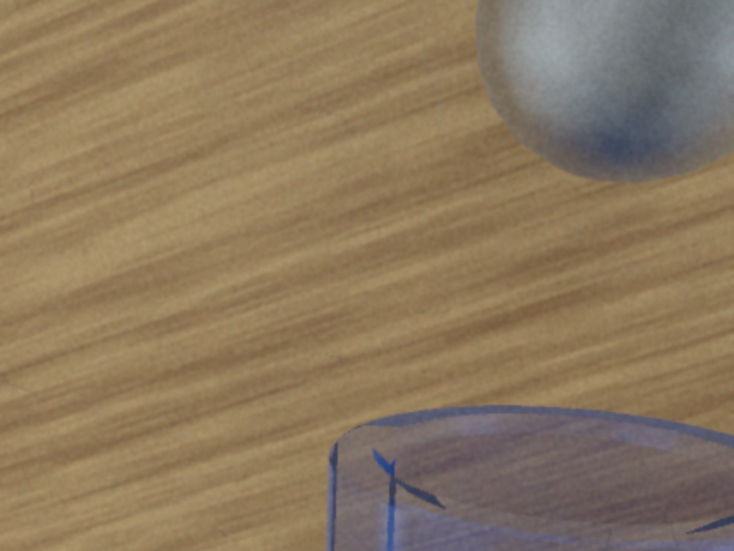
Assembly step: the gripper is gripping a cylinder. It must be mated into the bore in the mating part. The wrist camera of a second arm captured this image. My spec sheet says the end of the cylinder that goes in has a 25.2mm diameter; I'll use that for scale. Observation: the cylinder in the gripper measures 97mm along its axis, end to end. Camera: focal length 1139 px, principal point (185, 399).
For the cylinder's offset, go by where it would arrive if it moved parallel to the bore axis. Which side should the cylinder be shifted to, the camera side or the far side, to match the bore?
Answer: The camera side, 3.1 mm.
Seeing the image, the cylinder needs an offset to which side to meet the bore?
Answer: The right
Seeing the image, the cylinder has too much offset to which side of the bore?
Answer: The left
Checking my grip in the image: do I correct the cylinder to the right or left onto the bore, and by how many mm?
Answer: Right, 1.1 mm
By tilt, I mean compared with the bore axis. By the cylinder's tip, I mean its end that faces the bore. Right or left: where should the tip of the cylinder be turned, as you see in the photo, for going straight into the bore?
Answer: right
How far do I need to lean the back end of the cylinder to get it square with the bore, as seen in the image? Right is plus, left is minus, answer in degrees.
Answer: -18.6°
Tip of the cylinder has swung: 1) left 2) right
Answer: 1
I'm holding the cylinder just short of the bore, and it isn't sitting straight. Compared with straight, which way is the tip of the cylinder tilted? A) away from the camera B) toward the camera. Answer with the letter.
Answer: A
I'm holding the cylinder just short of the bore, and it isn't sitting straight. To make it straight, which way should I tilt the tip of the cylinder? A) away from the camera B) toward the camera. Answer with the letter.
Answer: B
